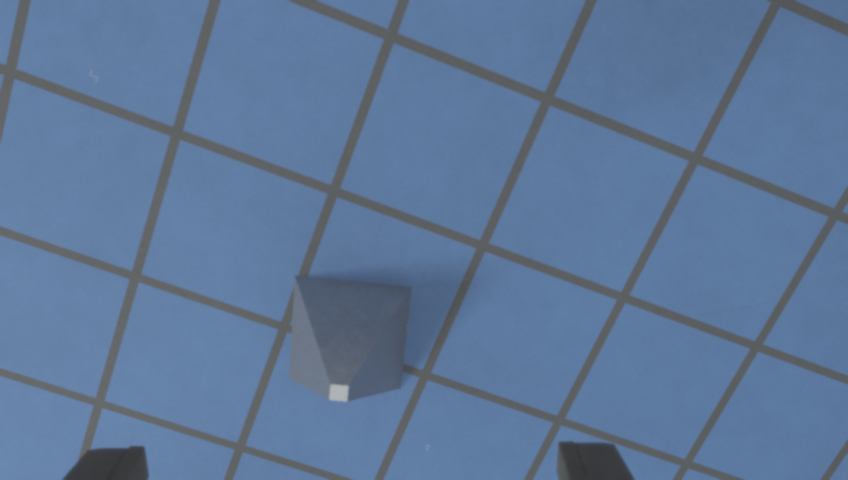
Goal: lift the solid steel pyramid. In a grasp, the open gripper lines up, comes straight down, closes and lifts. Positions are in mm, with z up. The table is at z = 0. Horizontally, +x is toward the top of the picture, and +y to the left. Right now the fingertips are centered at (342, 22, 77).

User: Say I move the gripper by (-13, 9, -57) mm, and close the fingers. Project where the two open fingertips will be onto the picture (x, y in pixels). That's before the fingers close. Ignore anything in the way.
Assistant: (197, 359) and (472, 356)

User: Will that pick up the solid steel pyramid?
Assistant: Yes

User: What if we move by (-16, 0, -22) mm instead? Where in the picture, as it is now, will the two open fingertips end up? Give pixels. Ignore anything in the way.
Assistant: (196, 460) and (531, 456)

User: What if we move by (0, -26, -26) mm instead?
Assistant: (331, 374) and (668, 370)
